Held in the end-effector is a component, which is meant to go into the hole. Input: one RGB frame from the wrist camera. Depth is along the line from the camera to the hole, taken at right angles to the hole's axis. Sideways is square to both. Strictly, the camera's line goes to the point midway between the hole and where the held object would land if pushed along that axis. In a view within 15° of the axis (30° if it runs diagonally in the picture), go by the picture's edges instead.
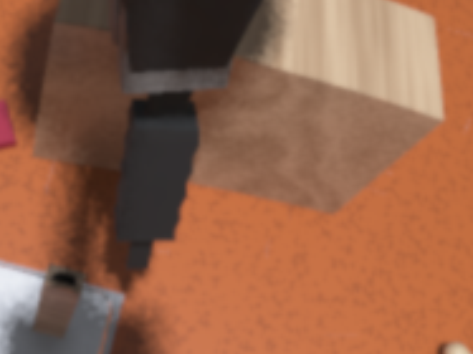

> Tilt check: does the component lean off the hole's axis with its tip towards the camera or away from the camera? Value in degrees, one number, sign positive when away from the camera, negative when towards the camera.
-14

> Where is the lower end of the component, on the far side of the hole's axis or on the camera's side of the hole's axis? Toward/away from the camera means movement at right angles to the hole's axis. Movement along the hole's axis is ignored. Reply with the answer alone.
far side

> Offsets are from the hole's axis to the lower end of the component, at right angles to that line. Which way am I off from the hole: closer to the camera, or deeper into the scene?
Deeper into the scene.

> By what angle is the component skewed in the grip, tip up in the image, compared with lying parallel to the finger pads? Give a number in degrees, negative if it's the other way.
-6

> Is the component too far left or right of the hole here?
right

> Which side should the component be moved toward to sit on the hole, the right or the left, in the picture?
left

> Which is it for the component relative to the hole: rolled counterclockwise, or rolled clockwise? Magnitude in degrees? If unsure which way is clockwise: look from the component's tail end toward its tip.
Unclear from this view: probably between 6° clockwise and 23° counterclockwise. A closer look or another angle would help.

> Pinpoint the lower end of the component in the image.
(137, 266)

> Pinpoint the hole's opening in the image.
(64, 278)

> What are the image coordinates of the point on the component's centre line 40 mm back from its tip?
(160, 138)

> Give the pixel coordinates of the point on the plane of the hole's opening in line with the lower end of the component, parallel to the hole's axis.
(132, 274)

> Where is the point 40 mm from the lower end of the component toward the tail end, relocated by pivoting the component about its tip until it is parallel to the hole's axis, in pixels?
(182, 191)
